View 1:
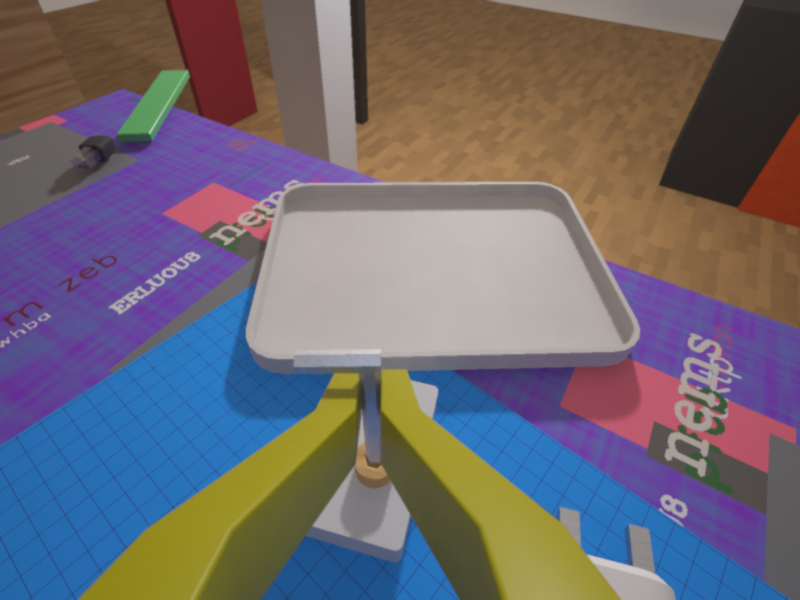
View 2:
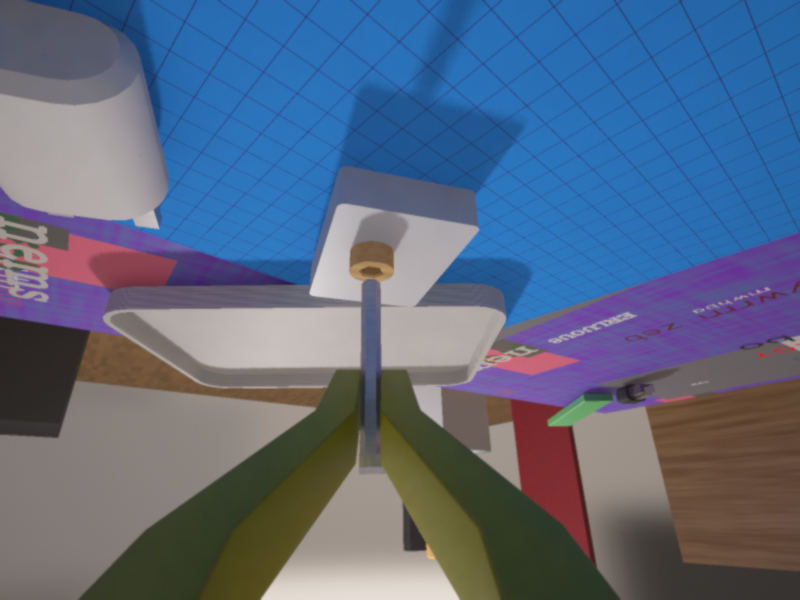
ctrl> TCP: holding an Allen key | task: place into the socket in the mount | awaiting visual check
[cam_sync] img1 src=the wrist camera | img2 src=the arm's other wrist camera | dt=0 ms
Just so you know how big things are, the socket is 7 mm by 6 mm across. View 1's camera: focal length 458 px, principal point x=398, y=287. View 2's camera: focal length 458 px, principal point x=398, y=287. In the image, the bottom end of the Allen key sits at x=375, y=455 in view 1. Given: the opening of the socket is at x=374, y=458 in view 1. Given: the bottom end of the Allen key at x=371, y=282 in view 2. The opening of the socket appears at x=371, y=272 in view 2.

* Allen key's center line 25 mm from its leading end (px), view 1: x=372, y=417
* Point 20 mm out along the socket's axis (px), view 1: x=373, y=430
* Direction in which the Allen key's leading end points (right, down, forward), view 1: [-0.01, 0.71, 0.70]
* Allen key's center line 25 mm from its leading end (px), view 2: x=371, y=359
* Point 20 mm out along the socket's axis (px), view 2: x=370, y=330
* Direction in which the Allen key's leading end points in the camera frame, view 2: [-0.02, -0.90, 0.43]
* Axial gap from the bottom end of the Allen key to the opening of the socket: 4 mm
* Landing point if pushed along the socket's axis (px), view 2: x=371, y=271
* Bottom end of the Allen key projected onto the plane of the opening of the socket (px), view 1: x=375, y=460

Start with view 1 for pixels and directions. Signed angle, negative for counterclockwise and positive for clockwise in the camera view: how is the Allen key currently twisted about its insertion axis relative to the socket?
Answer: -16°

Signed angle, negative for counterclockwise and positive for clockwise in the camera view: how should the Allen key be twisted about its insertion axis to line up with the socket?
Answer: 16°

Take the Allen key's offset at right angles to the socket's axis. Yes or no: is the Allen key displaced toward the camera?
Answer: Yes

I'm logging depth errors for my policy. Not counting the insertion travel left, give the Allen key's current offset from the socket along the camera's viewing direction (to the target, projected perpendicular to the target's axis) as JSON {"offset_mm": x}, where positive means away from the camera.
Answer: {"offset_mm": -1}

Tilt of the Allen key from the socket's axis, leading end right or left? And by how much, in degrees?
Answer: 1 degree right

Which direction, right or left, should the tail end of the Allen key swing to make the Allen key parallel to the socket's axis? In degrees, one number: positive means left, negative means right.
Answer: -1

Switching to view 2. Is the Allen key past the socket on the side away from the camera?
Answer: No

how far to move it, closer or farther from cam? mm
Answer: farther, 1 mm

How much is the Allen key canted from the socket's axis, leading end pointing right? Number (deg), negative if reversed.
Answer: -1
